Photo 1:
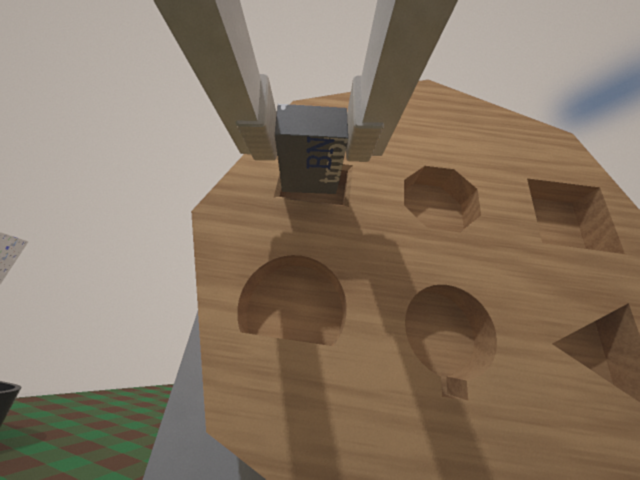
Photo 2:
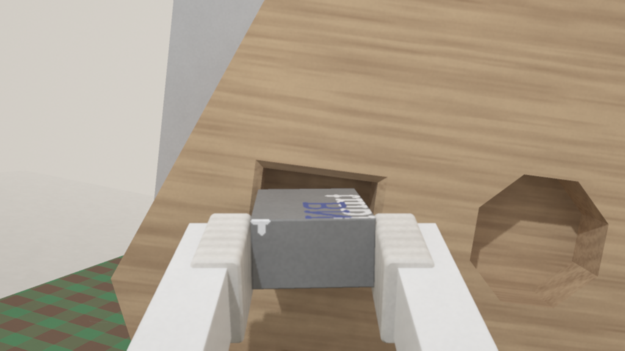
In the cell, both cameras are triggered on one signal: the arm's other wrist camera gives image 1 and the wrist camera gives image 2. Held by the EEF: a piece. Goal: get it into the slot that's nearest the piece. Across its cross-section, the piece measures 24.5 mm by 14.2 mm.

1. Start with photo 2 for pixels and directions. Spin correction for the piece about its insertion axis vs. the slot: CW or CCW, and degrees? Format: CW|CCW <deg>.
CW 8
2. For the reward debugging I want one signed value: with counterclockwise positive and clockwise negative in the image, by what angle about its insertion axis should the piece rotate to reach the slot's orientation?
-8°
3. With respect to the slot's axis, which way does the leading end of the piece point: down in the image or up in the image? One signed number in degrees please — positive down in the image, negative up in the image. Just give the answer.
-1
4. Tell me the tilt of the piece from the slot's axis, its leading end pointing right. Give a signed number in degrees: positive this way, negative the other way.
-2
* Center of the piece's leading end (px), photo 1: (309, 180)
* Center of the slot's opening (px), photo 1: (314, 180)
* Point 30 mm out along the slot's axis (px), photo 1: (315, 129)
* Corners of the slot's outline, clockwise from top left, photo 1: (286, 160), (348, 168), (344, 203), (278, 194)
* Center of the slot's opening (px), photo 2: (315, 213)
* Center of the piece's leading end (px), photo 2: (306, 215)
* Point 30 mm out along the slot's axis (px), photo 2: (318, 242)
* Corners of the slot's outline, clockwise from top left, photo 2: (262, 168), (379, 183), (367, 258), (253, 243)
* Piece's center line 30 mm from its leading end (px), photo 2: (312, 248)
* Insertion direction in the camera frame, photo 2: [-0.01, -0.13, 0.99]
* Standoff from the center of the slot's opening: 0.8 mm
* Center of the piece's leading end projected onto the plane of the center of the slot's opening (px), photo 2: (306, 215)
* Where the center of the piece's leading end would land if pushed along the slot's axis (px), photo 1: (309, 181)
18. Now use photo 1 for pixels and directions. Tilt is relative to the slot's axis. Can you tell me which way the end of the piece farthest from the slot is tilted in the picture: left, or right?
Right
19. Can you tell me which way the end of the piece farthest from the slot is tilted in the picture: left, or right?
Right
